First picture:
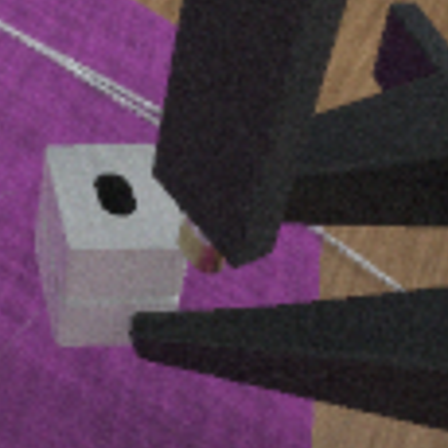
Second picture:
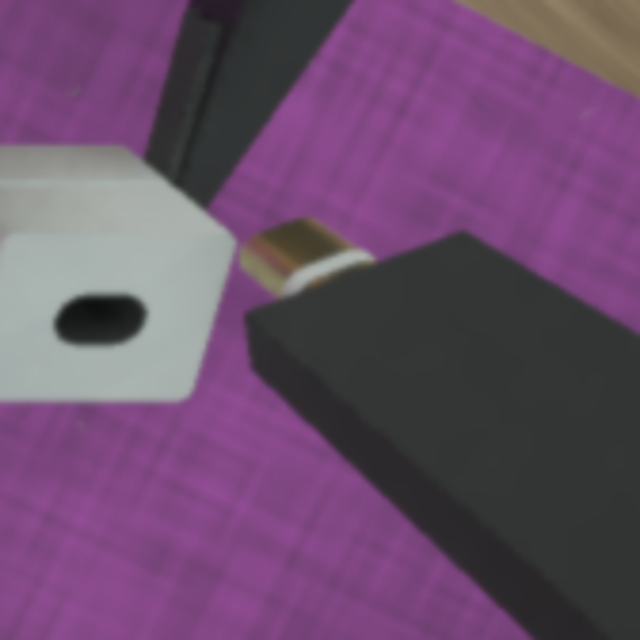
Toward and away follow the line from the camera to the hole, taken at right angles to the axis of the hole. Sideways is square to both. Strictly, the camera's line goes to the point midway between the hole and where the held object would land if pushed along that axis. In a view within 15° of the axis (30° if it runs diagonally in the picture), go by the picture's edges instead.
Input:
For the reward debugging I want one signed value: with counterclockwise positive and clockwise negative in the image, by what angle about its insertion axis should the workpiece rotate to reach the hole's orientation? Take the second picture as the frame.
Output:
-23°
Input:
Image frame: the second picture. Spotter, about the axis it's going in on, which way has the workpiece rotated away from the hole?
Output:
Counterclockwise
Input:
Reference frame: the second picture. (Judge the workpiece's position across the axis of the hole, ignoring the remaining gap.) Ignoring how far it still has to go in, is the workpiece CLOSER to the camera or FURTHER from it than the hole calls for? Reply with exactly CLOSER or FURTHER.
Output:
FURTHER
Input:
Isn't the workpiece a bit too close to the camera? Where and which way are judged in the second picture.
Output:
No
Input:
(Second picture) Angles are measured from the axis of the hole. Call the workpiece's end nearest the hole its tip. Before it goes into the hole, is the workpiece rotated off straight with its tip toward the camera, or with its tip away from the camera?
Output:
It's rotated with its tip toward the camera.
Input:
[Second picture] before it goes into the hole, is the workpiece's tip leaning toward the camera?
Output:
yes
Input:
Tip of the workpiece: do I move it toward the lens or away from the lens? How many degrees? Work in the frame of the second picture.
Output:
Away from the lens, 6°
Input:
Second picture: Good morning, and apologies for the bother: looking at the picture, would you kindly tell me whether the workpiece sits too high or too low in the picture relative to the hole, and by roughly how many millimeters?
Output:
Too high, by 15.8 mm
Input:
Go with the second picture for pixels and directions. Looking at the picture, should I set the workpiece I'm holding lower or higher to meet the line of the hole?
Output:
lower
